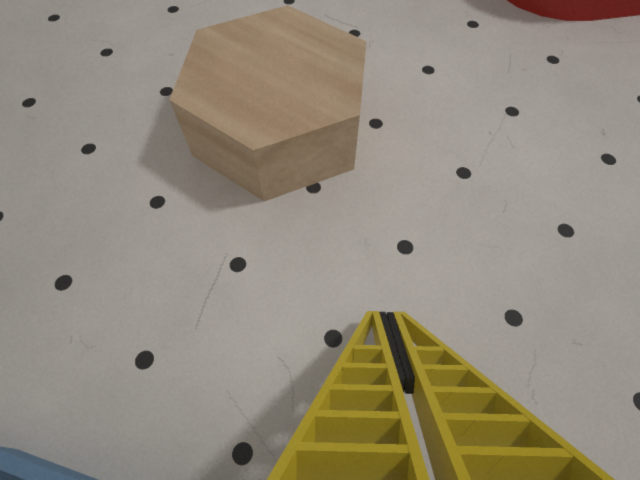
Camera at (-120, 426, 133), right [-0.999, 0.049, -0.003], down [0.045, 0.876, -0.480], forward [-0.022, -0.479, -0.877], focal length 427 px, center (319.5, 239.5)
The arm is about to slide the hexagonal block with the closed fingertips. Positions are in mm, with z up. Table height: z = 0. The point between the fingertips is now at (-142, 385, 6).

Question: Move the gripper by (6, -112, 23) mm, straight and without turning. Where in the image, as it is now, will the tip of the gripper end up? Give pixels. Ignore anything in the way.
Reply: (342, 19)

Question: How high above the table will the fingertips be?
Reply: 29 mm

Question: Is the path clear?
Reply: No.
